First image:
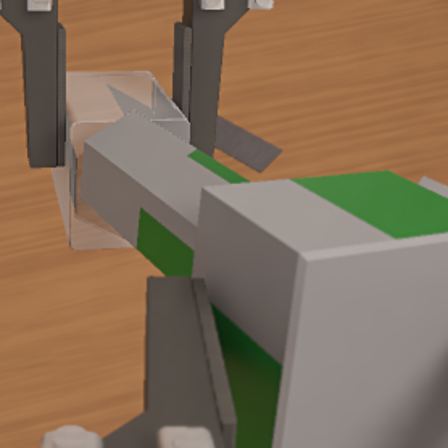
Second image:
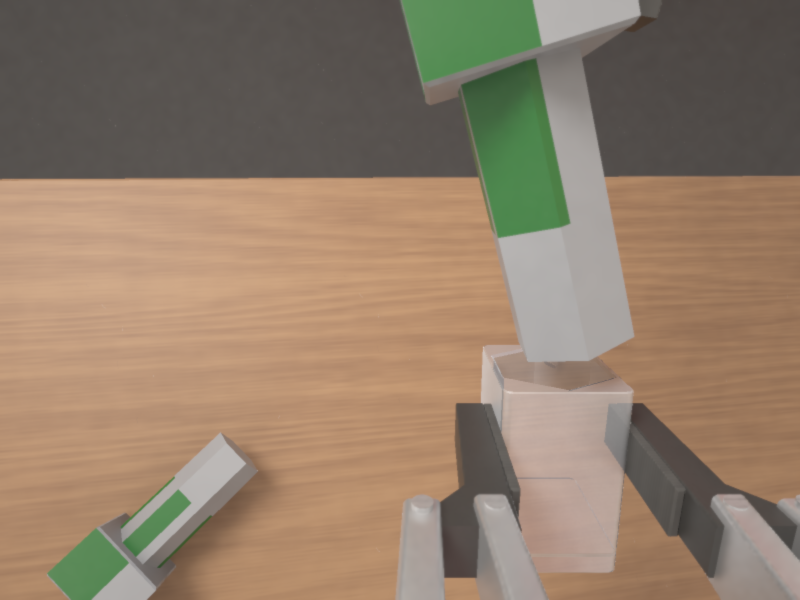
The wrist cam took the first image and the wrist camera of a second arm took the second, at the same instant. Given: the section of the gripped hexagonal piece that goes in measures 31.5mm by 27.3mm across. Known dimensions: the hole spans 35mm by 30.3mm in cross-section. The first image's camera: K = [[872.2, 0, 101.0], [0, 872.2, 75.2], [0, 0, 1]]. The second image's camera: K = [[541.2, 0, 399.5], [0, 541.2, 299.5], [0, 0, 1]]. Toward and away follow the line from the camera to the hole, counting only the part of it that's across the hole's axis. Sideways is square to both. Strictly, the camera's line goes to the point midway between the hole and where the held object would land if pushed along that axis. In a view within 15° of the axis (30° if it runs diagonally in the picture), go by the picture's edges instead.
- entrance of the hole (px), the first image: (129, 185)
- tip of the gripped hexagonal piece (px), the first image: (128, 166)
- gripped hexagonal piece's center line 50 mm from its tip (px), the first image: (227, 239)
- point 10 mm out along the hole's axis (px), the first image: (135, 199)
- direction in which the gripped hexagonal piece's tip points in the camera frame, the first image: [-0.41, -0.23, 0.88]
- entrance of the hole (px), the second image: (550, 365)
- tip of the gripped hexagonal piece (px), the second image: (572, 339)
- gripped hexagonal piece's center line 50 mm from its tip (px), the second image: (532, 155)
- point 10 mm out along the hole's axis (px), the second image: (552, 333)
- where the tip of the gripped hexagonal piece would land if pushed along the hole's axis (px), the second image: (569, 378)
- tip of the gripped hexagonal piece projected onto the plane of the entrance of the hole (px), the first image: (121, 151)

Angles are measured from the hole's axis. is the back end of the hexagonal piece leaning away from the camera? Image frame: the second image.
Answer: no

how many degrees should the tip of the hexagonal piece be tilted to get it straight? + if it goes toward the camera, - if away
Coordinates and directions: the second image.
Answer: +5°

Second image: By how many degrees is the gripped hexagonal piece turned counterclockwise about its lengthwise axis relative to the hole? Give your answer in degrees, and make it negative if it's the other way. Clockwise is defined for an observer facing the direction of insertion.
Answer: -4

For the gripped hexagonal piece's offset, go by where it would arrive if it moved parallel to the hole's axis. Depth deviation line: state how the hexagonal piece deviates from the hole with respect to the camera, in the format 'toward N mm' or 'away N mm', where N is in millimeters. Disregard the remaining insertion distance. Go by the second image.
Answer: toward 9.1 mm

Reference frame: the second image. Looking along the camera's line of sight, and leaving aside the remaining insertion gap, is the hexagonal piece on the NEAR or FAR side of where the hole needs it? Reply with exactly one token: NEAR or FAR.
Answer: NEAR
